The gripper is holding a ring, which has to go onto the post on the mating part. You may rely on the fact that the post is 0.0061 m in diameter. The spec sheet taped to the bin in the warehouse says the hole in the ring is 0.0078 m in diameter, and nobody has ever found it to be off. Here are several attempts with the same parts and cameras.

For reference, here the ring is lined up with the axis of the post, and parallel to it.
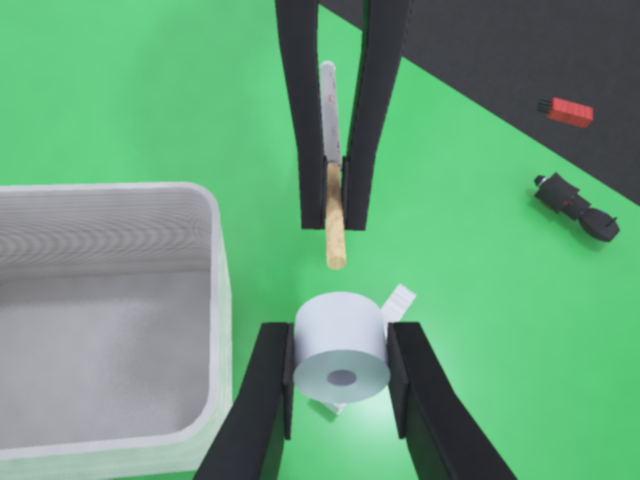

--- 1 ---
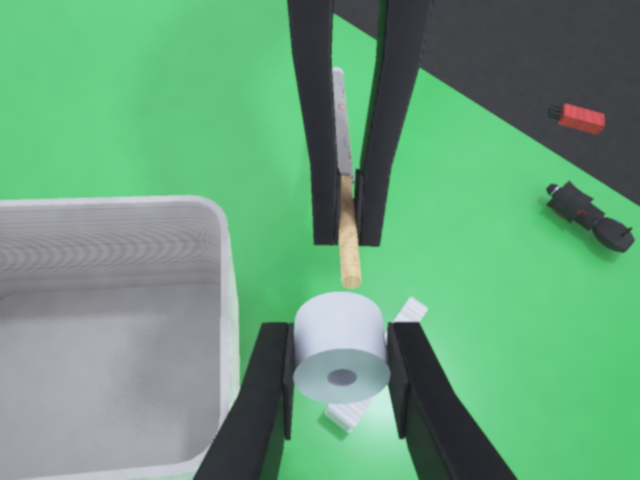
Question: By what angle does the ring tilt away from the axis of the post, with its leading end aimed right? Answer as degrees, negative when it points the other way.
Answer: -1
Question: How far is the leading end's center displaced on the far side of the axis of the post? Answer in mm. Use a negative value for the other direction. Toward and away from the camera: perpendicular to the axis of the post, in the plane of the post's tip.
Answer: -1
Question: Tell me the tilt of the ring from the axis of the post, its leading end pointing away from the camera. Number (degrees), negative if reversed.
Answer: 1
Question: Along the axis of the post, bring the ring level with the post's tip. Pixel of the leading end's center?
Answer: (336, 281)
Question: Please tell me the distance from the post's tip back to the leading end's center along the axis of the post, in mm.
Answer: 15

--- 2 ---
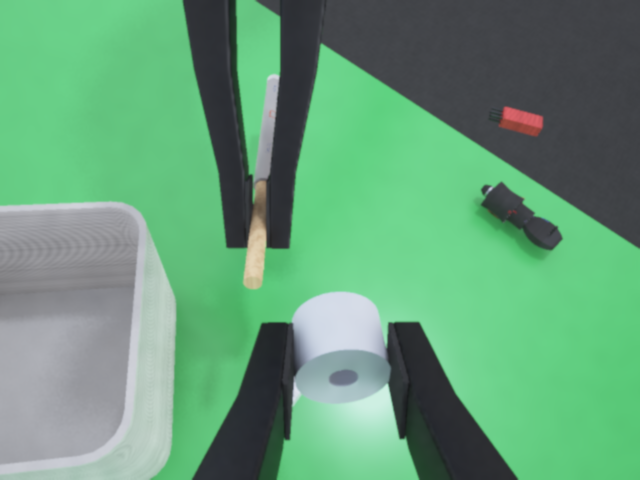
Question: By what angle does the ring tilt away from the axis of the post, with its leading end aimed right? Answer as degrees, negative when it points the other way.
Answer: -3
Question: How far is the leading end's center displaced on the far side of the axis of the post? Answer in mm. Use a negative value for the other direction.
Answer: -9
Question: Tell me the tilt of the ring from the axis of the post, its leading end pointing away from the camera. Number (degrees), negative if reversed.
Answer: 0
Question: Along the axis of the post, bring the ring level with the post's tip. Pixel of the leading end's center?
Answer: (331, 265)
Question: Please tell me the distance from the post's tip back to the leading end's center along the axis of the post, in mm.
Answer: 22

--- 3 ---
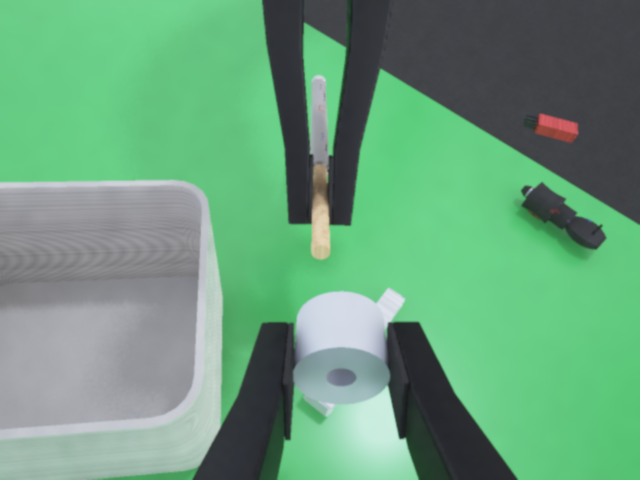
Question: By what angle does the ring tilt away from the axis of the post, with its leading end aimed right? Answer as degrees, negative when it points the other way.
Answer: 2
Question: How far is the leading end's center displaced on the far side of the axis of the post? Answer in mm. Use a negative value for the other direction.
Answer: 2
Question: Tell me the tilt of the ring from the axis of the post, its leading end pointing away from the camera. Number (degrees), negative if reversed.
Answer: -2
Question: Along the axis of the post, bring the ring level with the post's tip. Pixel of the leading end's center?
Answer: (336, 256)
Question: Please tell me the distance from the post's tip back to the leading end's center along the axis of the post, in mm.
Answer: 29
